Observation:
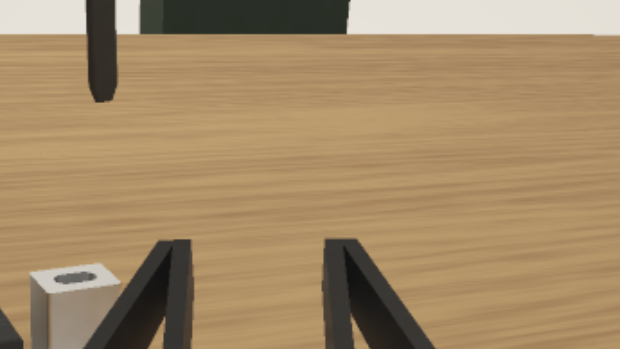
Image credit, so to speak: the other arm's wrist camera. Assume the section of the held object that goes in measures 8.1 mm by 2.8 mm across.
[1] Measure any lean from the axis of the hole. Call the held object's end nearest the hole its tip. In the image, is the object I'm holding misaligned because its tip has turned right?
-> Yes
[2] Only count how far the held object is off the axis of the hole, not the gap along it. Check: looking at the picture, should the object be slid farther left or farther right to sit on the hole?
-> Farther left
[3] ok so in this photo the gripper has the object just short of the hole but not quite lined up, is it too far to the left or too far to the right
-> too far to the right
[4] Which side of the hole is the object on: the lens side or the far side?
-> the lens side
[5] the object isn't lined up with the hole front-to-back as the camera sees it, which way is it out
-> forward, toward the camera
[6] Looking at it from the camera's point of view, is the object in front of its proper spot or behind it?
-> front
